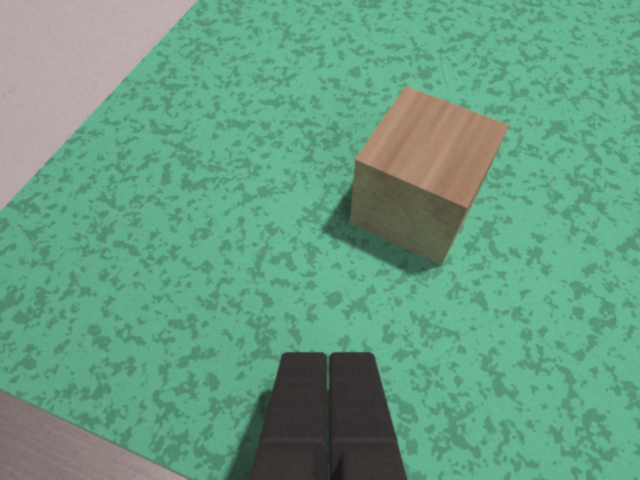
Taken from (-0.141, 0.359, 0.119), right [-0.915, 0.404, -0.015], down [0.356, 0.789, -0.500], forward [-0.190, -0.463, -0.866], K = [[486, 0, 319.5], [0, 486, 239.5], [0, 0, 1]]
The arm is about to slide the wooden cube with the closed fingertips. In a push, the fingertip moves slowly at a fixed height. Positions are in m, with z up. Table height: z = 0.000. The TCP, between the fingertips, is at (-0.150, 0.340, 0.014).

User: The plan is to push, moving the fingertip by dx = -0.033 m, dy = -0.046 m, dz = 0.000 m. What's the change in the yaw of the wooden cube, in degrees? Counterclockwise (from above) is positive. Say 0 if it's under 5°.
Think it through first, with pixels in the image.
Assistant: The push goes from (328, 405) to (371, 187).
In the image, it goes mostly up.
The center of mass is at (423, 177).
The push's line passes left of the center of mass.
Pushing up, left of the center of mass, turns it clockwise.
Answer: -31

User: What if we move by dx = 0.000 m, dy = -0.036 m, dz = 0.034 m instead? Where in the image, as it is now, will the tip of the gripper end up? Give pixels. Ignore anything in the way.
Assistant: (246, 180)
